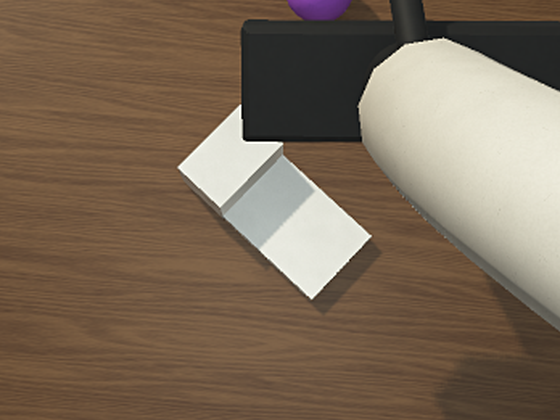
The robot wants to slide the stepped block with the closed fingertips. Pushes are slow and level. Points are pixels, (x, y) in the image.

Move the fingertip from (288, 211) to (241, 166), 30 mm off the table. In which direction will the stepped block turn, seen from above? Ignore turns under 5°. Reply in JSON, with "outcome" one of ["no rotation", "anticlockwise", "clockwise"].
{"outcome": "no rotation"}
